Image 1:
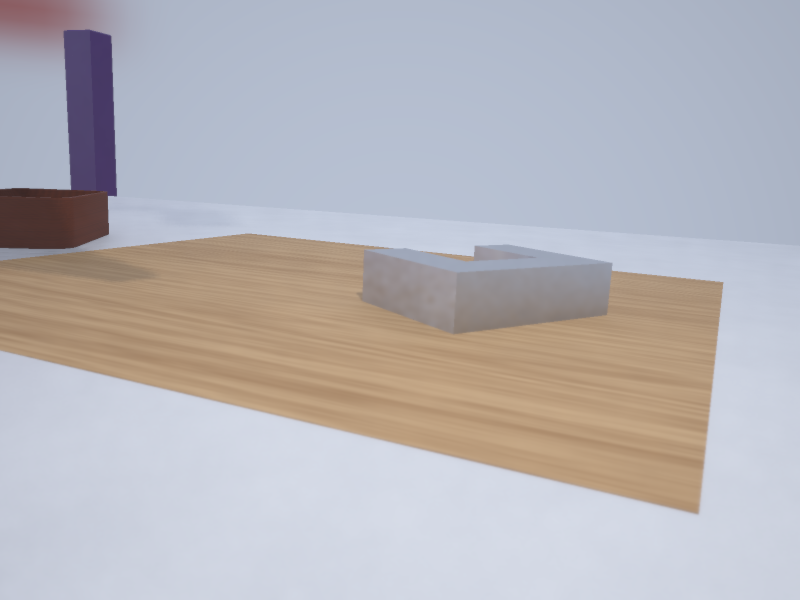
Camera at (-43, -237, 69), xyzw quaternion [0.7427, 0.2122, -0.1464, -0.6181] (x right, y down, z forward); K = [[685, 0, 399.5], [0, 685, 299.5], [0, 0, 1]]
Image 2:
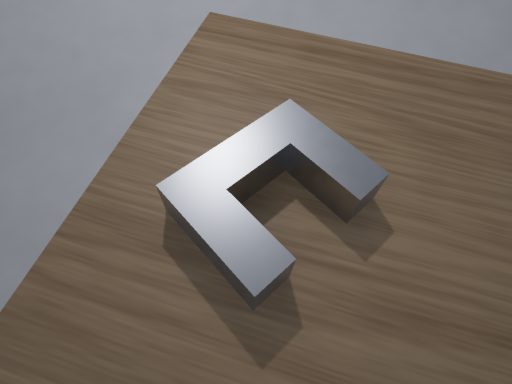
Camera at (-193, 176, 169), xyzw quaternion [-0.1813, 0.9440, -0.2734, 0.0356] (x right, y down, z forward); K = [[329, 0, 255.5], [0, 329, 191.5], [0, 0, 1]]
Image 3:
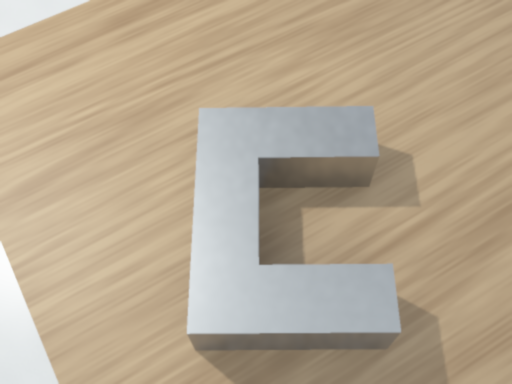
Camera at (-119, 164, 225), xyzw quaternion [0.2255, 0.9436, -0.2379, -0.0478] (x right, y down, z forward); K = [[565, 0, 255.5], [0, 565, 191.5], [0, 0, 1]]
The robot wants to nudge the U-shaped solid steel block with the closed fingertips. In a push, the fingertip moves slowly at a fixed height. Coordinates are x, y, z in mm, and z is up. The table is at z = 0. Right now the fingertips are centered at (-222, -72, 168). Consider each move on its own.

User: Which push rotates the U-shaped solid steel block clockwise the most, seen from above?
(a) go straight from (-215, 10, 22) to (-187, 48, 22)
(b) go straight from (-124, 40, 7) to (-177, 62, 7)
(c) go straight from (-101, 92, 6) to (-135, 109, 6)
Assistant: (b)

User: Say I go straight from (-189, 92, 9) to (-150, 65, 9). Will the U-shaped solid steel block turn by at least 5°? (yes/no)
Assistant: no

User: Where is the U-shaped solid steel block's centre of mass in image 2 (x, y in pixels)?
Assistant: (266, 185)
